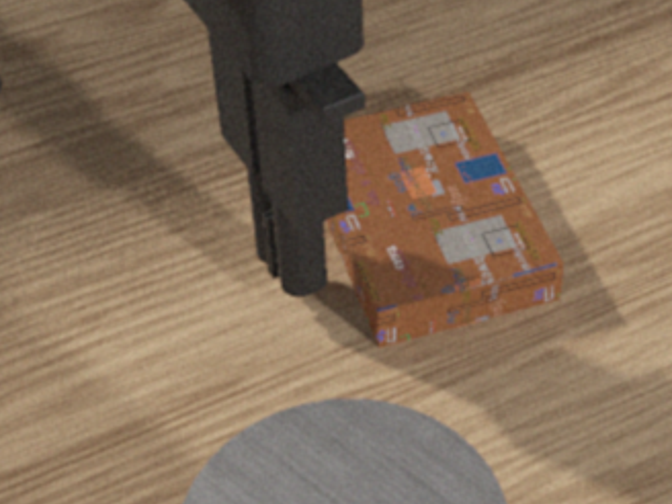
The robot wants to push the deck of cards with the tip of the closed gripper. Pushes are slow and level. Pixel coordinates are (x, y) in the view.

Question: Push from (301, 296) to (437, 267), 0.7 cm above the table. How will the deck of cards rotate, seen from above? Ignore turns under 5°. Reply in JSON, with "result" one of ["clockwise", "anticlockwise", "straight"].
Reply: {"result": "anticlockwise"}

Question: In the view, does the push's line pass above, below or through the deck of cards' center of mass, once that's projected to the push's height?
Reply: Below it

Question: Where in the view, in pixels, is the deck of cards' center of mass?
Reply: (426, 212)

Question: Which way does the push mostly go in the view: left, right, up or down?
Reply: right
